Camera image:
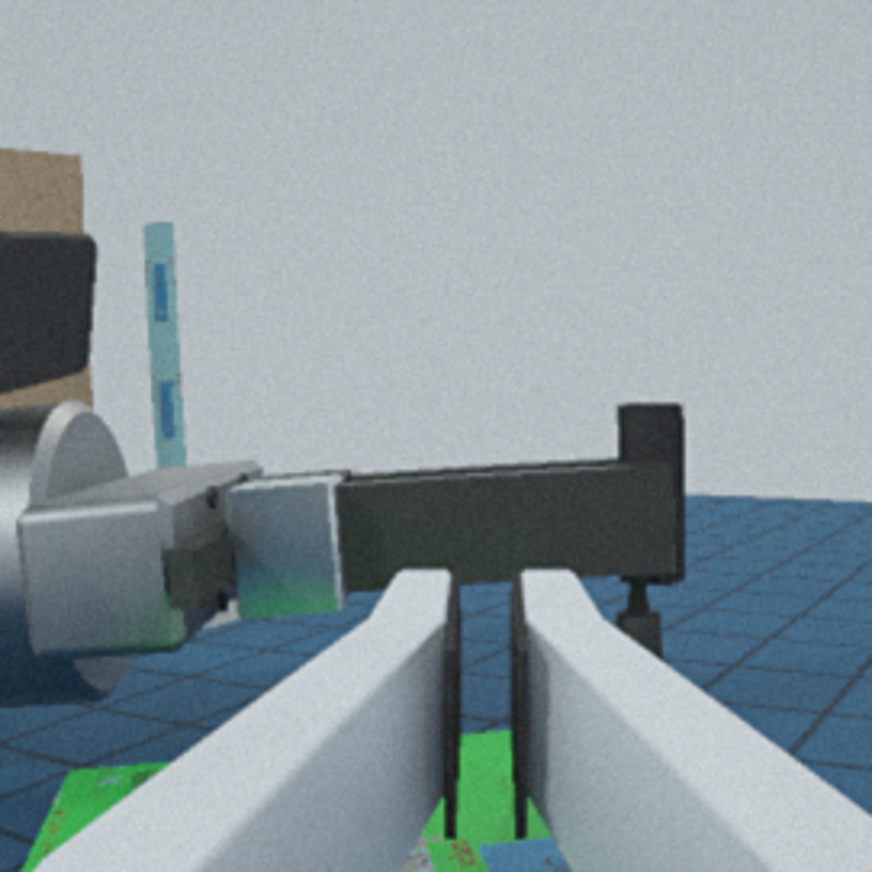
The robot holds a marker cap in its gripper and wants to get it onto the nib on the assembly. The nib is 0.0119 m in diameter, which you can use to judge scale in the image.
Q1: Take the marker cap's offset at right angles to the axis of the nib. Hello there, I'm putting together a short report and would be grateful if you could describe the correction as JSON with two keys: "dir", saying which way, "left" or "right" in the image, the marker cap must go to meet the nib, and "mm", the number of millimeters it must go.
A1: {"dir": "left", "mm": 3.4}
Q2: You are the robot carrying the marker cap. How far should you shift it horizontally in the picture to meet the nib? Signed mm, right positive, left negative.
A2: -3.4 mm
